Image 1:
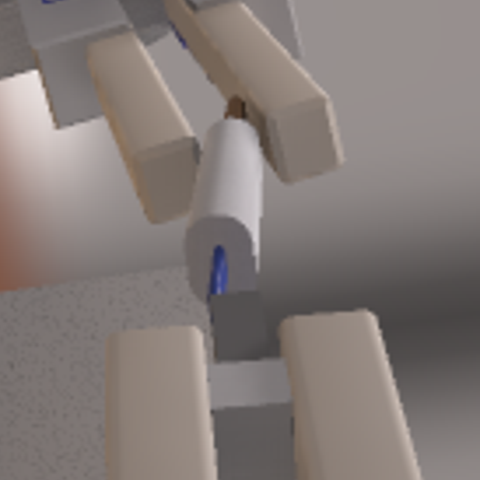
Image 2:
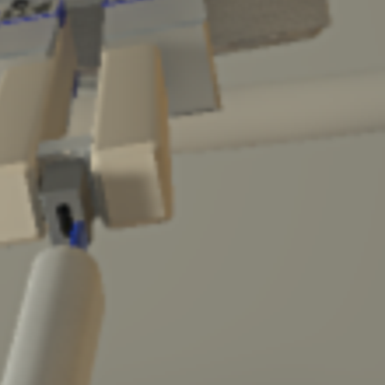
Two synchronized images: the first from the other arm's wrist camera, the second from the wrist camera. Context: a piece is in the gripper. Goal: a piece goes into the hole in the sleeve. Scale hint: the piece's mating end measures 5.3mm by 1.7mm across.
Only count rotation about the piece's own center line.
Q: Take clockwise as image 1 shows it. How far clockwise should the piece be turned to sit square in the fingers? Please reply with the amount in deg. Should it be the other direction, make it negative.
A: -7
